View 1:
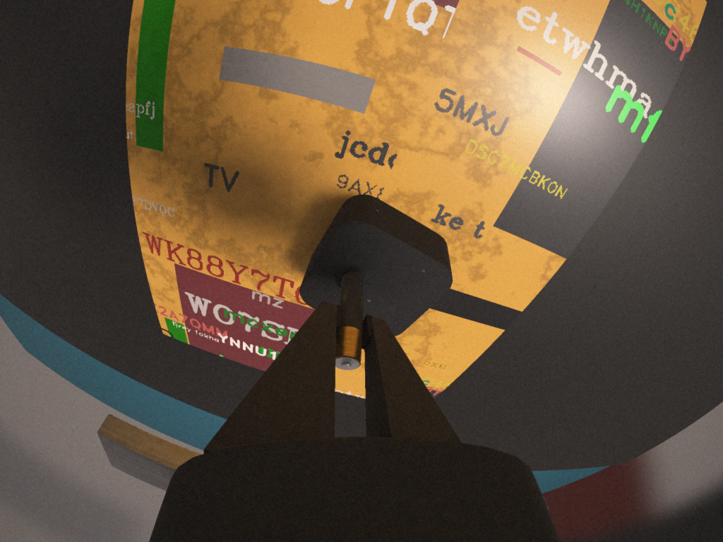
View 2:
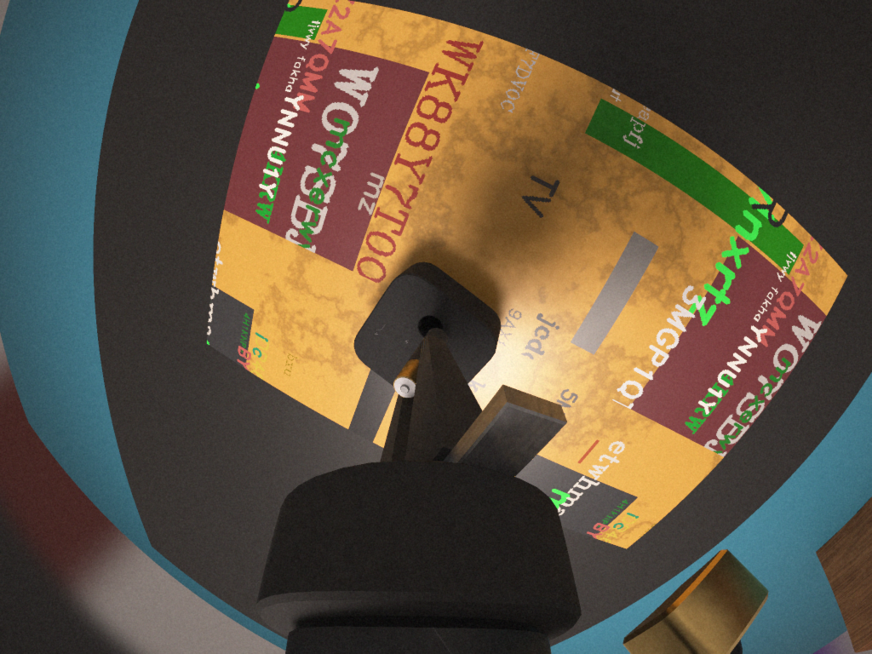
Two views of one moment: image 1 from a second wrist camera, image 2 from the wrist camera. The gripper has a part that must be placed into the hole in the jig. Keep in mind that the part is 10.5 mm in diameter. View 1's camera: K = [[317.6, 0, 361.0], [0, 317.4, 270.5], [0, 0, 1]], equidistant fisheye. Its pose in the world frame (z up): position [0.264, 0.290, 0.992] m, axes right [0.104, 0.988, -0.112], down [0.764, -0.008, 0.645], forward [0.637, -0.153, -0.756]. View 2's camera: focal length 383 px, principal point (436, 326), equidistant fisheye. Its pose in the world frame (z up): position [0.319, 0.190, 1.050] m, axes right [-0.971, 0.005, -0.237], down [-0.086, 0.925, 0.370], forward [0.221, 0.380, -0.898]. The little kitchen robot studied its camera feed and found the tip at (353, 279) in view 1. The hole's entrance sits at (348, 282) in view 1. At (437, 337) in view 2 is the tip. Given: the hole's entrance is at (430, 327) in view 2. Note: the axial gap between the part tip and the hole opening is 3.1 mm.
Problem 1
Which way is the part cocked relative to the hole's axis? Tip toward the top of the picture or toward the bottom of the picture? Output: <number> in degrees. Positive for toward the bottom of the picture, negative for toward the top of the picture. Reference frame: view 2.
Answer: -4

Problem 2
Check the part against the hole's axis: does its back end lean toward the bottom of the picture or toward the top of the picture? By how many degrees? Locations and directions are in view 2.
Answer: Down, 4°

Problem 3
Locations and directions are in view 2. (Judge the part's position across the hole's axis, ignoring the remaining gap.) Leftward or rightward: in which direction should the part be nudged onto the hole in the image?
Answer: Leftward

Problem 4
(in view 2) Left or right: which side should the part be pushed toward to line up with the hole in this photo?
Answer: left

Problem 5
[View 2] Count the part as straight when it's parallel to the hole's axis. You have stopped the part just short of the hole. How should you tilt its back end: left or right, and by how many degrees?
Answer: Right, 3°
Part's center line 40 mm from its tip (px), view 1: (347, 354)
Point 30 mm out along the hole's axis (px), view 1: (338, 331)
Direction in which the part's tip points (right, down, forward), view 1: [0.04, -0.68, 0.73]
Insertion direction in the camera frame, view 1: [0.11, -0.65, 0.76]
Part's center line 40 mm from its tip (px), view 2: (408, 382)
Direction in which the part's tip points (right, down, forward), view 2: [0.29, -0.42, 0.86]
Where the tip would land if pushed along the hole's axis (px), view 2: (439, 334)
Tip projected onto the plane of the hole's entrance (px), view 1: (354, 275)
